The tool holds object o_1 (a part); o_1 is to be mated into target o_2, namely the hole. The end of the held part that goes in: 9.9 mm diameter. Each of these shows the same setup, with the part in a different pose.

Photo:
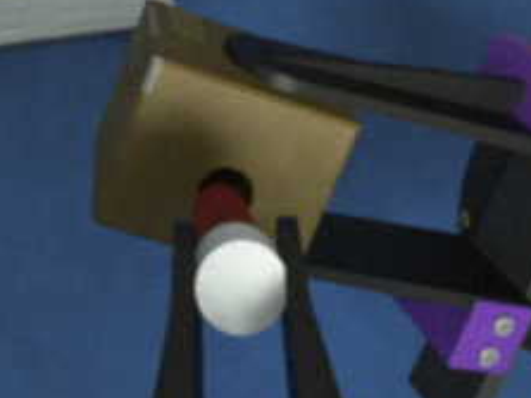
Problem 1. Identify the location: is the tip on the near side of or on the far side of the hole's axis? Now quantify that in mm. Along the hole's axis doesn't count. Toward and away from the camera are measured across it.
far side, 1 mm
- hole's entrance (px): (225, 195)
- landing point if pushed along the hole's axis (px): (217, 201)
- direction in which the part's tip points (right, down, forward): [-0.02, 0.06, 1.00]

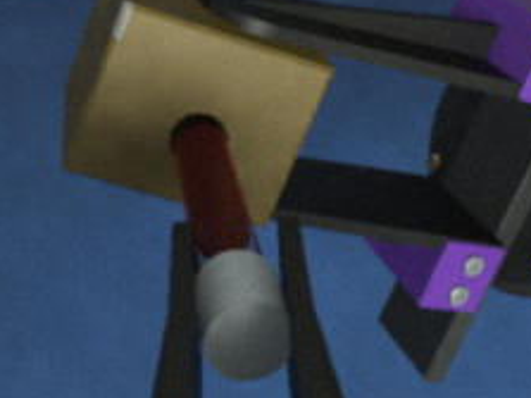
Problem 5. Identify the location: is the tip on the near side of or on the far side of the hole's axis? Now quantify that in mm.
0 mm
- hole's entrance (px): (197, 140)
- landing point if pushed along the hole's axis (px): (198, 140)
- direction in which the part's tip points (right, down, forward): [-0.10, -0.28, 0.96]

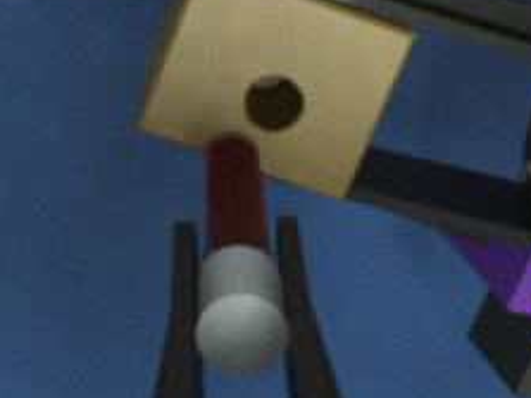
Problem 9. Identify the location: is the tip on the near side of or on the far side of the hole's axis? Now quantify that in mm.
far side, 8 mm
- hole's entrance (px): (273, 104)
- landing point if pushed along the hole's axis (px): (231, 154)
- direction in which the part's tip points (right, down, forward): [0.02, -0.23, 0.97]

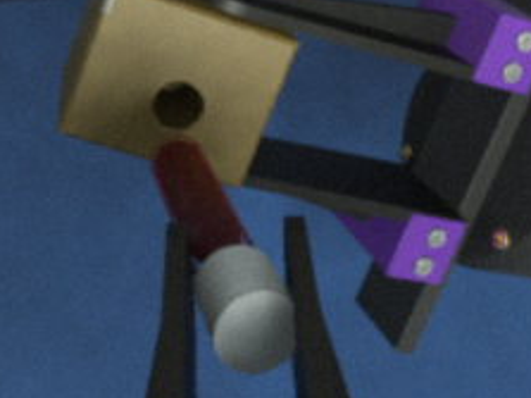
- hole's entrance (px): (177, 106)
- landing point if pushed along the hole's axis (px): (166, 107)
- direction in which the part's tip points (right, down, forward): [-0.20, -0.22, 0.96]

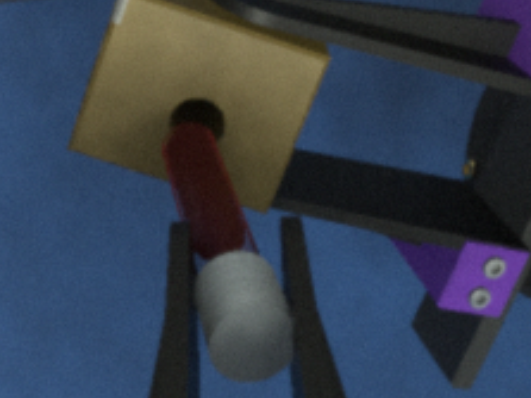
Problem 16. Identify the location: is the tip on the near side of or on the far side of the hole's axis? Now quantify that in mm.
0 mm
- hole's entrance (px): (197, 125)
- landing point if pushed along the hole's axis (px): (188, 125)
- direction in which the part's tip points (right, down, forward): [-0.15, -0.29, 0.94]

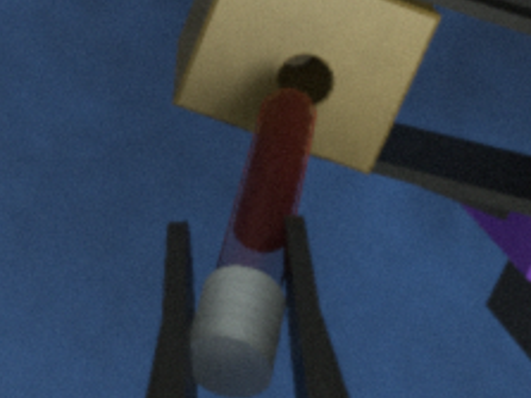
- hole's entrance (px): (304, 81)
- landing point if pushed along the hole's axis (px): (284, 84)
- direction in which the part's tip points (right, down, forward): [0.23, -0.49, 0.84]

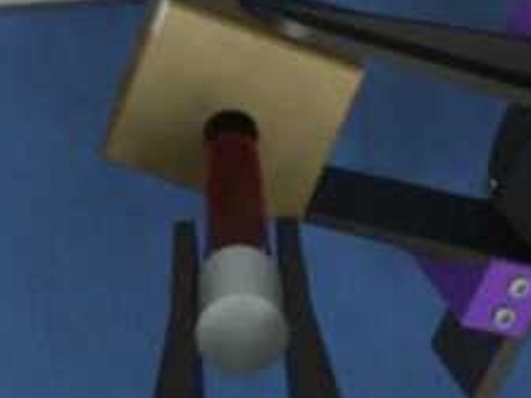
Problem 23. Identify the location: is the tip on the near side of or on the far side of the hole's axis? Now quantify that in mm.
0 mm
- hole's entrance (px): (230, 136)
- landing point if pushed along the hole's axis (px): (230, 136)
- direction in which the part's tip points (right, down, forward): [0.02, -0.23, 0.97]

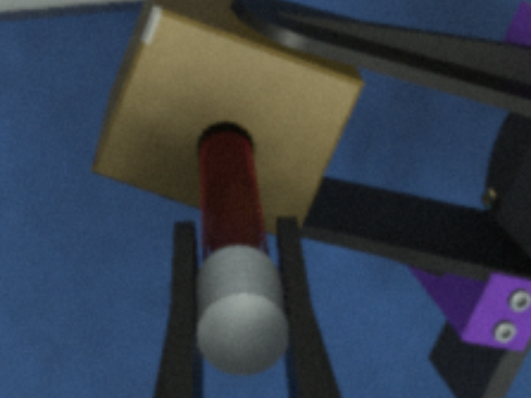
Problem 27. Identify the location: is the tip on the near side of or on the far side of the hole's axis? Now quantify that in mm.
0 mm
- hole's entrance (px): (225, 149)
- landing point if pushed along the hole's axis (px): (225, 149)
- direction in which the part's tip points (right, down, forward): [0.00, -0.23, 0.97]
